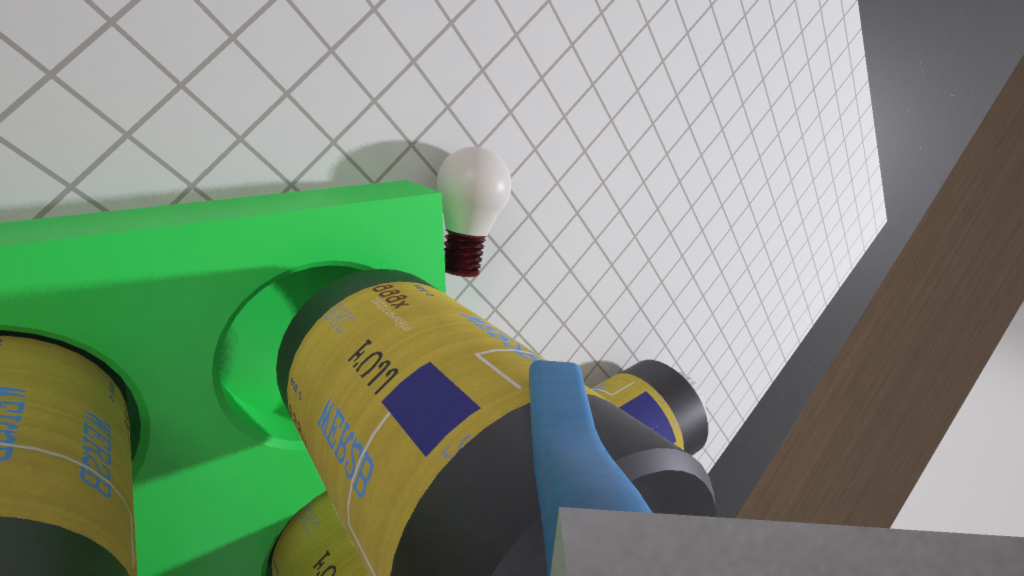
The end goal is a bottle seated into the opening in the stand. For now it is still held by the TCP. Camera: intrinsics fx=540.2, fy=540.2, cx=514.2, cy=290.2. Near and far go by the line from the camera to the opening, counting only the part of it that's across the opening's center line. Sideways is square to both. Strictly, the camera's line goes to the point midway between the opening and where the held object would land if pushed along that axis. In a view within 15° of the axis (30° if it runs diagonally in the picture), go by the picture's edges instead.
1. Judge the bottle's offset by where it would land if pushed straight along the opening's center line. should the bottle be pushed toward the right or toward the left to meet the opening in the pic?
toward the left
